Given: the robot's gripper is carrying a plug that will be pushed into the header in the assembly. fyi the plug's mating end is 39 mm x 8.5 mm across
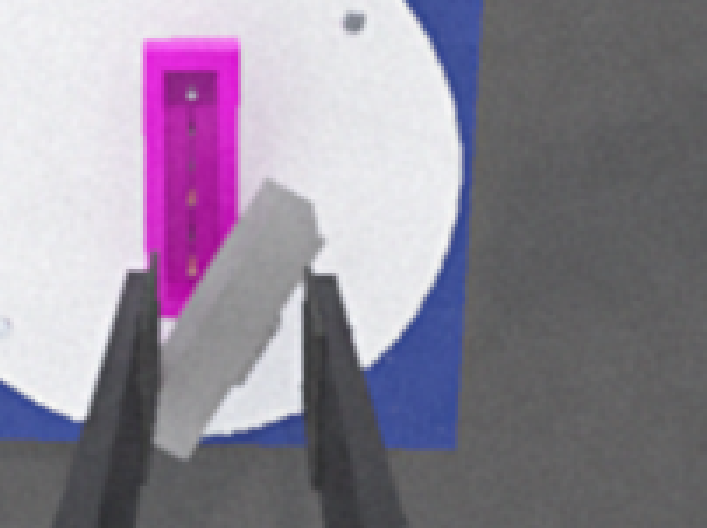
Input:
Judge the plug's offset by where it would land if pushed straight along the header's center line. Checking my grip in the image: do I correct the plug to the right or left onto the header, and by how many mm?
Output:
Left, 6.1 mm

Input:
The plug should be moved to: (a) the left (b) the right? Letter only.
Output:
a

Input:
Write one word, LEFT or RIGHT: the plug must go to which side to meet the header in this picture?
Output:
LEFT

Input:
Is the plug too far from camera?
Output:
Yes

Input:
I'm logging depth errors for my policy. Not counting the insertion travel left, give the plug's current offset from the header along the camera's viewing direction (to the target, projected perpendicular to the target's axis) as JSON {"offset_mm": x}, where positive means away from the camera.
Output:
{"offset_mm": 15.0}

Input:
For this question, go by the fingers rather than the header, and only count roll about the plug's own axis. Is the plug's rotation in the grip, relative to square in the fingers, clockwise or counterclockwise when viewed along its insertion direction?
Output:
Clockwise

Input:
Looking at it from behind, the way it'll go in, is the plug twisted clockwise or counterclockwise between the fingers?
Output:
clockwise

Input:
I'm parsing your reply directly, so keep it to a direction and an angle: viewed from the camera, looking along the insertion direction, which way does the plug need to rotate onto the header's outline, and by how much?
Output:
counterclockwise 30°

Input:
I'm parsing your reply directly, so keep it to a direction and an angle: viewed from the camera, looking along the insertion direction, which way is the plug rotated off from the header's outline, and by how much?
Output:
clockwise 30°

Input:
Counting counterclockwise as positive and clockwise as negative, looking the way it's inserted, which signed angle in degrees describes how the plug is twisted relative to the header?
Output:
-30°
